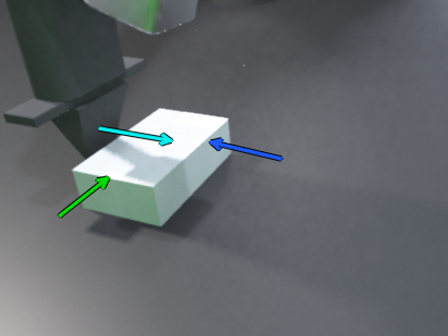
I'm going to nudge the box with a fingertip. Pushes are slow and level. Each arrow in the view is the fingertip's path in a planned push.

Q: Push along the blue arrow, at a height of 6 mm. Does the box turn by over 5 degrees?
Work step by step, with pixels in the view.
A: The push goes from (280, 158) to (211, 142).
In the view, it goes mostly left.
The center of mass is at (160, 160). Projected to the push's height, it's at (162, 169).
The push's line passes above the center of mass.
Pushing left, above the center of mass, turns it counterclockwise.
Answer: Yes
